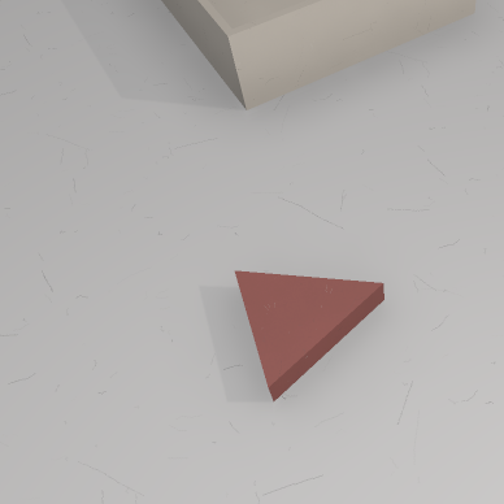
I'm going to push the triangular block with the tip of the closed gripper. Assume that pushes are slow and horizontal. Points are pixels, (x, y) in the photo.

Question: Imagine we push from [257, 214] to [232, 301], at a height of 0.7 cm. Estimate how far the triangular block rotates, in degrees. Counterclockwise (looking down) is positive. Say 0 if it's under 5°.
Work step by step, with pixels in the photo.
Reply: In the photo, it goes mostly down.
The center of mass is at [297, 319].
The push's line passes left of the center of mass.
Pushing down, left of the center of mass, turns it counterclockwise.
Answer: 28
